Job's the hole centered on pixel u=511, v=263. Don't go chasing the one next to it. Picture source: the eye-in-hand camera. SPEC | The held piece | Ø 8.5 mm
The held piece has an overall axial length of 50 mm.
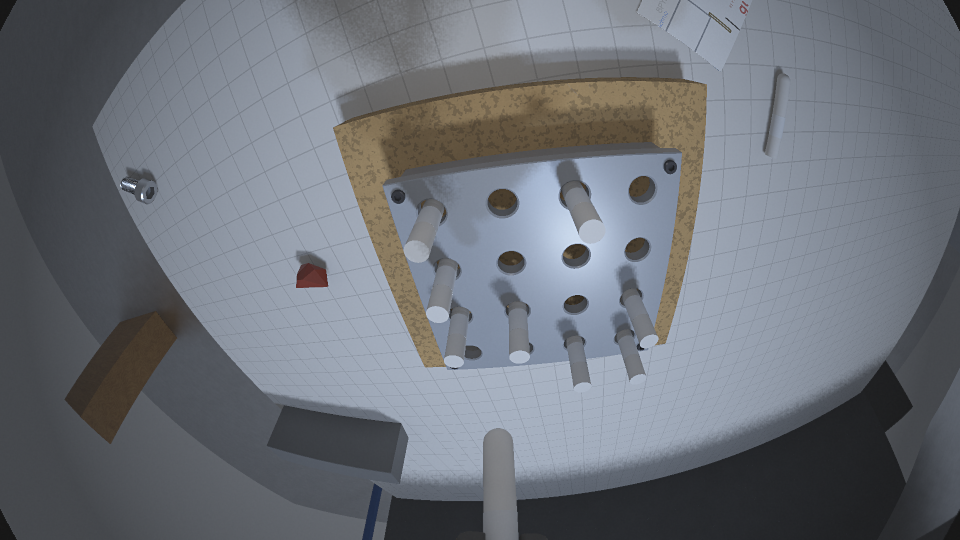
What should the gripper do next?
Swing the held piece's rear end 3° left, pivoting on its tip. Move the held piece 5 mm right and 10 mm toward the camera. Then slide it straight in.
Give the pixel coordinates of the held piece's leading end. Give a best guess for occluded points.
[497, 429]
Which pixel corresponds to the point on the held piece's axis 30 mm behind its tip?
[500, 530]
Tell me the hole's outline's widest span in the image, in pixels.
27 px
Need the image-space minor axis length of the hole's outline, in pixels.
22 px
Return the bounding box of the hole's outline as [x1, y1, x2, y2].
[497, 251, 524, 274]
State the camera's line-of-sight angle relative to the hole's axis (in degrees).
35°
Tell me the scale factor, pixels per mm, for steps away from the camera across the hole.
2.0
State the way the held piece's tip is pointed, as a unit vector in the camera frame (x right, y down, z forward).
[0.00, -0.60, 0.80]
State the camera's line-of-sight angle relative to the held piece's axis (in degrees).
64°
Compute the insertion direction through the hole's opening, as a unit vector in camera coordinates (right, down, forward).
[0.05, -0.59, 0.81]
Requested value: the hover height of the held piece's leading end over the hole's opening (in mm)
70 mm
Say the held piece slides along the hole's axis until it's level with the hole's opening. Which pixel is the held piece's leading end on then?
[500, 281]
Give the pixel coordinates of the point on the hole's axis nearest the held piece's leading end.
[515, 414]
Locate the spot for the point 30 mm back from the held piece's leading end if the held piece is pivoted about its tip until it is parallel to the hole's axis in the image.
[494, 529]
